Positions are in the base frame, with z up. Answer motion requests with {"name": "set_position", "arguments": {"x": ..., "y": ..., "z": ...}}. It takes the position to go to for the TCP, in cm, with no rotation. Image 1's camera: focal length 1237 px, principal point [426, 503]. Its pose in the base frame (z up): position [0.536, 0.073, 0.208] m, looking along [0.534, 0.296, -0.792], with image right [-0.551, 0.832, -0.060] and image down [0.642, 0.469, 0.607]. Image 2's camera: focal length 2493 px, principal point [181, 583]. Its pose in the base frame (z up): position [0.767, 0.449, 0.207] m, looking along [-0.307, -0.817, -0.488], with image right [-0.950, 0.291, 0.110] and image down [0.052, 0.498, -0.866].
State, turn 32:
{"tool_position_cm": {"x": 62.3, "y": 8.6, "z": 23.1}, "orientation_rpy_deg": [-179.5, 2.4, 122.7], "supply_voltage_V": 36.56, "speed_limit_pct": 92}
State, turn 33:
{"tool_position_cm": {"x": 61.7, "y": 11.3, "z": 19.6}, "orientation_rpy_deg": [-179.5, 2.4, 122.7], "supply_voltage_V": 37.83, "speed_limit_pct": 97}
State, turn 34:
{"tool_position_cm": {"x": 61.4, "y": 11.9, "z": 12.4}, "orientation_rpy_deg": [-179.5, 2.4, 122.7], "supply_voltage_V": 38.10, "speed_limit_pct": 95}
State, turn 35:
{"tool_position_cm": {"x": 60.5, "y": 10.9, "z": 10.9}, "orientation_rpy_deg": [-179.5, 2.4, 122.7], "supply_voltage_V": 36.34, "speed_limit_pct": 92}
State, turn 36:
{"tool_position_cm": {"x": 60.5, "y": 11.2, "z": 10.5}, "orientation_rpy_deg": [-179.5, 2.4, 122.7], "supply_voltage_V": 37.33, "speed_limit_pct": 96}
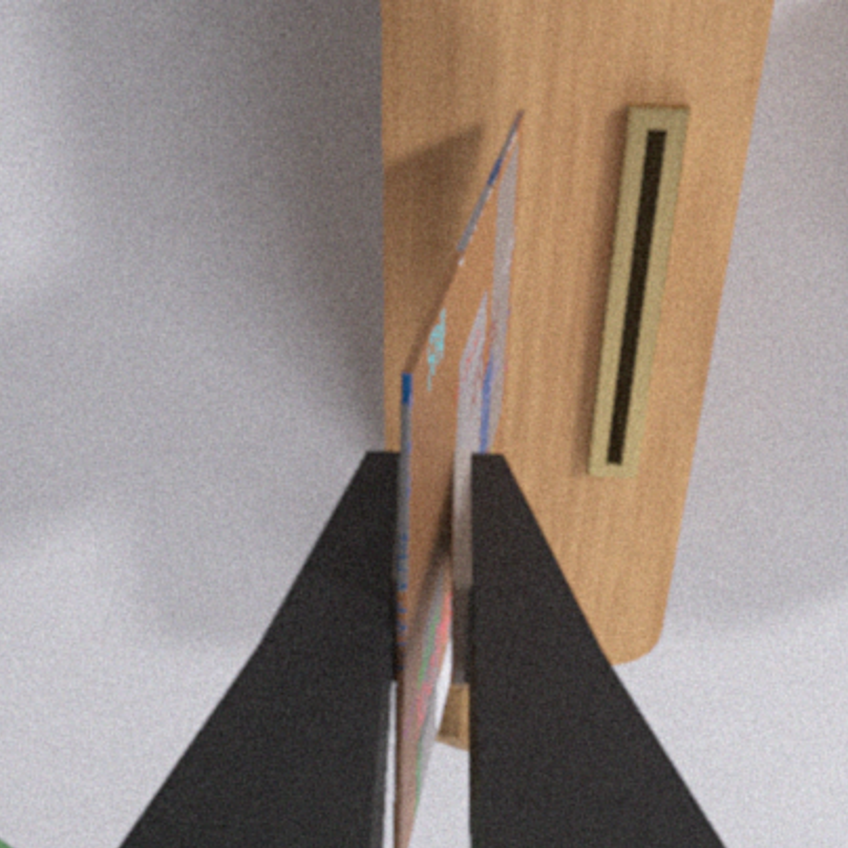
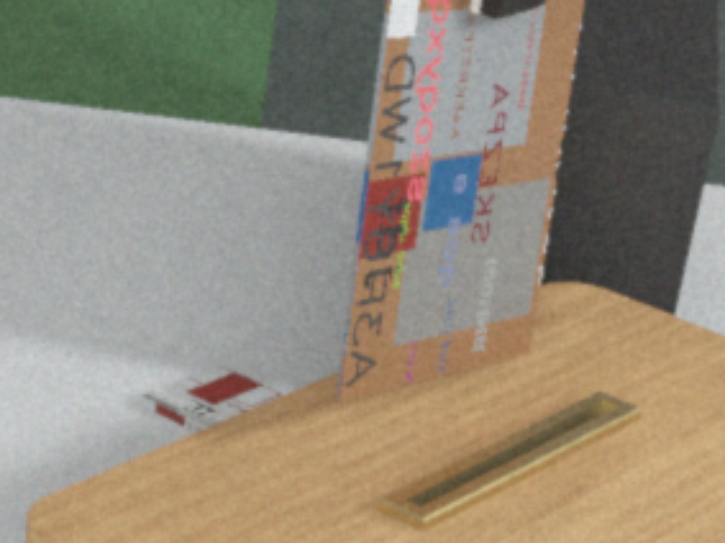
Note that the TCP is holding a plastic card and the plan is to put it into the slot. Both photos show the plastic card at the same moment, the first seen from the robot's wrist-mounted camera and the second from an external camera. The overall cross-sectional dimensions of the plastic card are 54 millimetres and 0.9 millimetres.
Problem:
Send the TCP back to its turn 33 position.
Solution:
{"name": "set_position", "arguments": {"x": 61.7, "y": 11.3, "z": 19.6}}
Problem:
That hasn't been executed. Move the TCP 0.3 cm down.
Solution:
{"name": "set_position", "arguments": {"x": 60.5, "y": 11.2, "z": 10.2}}
